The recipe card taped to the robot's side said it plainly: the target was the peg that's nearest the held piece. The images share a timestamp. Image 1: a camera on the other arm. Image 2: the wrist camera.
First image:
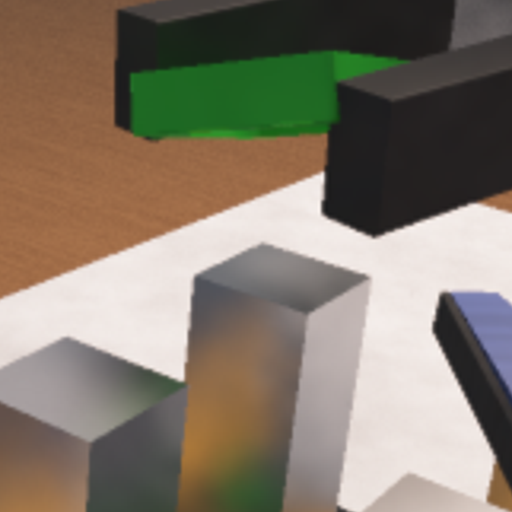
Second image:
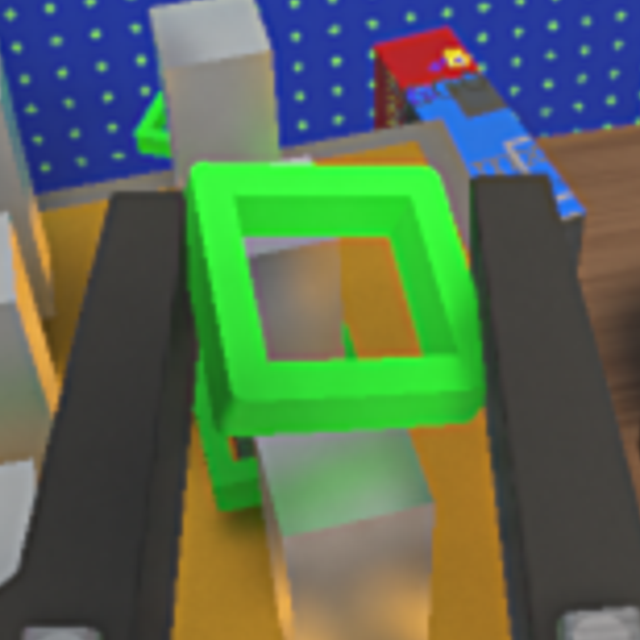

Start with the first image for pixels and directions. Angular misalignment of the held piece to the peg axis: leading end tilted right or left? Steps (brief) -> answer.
Leading end at [285, 131]
10 mm back along its center line: [283, 58]
If it were straight, that would be at [294, 59]
The difference has a component of 11.1 px left
At about 7.42 px/mm, that's 11.1 / 7.42 = 1.5 mm
Its upper end leans asin(1.5 / 10) = 9° that way, so its leading end points right
Answer: Right
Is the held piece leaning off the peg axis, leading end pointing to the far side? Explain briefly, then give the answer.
If it were straight, the held piece would be seen about 74° from end-on
It's seen about 93° from end-on
Its upper end leans 93 - 74 = 19° to the far side, so its leading end points to the near side
Answer: No
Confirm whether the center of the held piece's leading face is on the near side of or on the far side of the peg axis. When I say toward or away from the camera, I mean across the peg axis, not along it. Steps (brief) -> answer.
The first image: leading end at [285, 131], peg at [283, 275]
The second image: leading end at [323, 314], peg at [339, 459]
Let g be the gap along the axis, d the offset away from the first image's camera, and s the offset to the right in the first image
s ≈ -2.2 mm
In the first image it looks 19.7 mm out along the axis: 0.93 g + 0.37 d = 19.7
In the second image it looks 16.9 mm out along the axis: 0.58 g - 0.63 d - 0.53 s = 16.9
Solving: g = 22.8 mm, d = -4.0 mm
Answer: Near side
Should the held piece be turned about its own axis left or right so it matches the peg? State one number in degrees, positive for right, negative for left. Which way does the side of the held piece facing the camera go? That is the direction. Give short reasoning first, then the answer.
Across its leading end, its midline runs from [193, 138] to [389, 124]
Matched to the peg, that would run from [192, 138] to [389, 124]
So it's rolled about 1° left
Answer: 1
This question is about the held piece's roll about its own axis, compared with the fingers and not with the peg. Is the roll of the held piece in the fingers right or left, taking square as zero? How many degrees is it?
11° right
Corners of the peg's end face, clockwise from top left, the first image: [193, 275], [262, 242], [372, 276], [308, 314]
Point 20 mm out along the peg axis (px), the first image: [299, 145]
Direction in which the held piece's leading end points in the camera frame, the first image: [0.04, 1.00, 0.07]
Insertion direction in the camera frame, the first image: [-0.06, 0.92, 0.39]
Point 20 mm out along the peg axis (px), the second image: [334, 360]
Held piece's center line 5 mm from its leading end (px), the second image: [335, 291]
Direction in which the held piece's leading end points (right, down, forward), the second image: [-0.28, 0.66, 0.69]
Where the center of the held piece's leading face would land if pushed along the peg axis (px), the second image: [330, 431]
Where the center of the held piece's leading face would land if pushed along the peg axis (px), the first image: [267, 284]
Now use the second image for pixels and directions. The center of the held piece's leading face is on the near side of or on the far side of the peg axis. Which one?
Far side
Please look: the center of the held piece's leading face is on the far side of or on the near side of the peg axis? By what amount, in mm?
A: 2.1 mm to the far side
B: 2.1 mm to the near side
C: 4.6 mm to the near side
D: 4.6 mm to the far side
D
